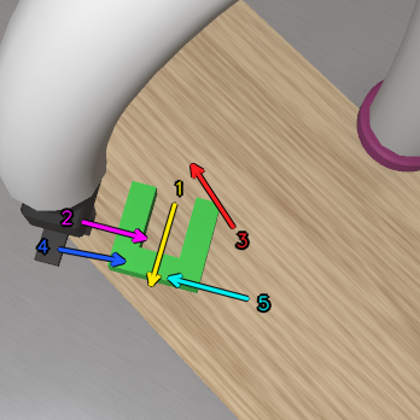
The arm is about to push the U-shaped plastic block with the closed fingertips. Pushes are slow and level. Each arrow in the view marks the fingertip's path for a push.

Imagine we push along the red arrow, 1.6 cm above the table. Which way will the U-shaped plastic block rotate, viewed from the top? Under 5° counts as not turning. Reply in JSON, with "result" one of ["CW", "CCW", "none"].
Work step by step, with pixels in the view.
The push goes from (233, 226) to (192, 165).
In the view, it goes mostly up.
The center of mass is at (163, 242).
The push's line passes right of the center of mass.
Pushing up, right of the center of mass, turns it counterclockwise.
Answer: {"result": "CCW"}
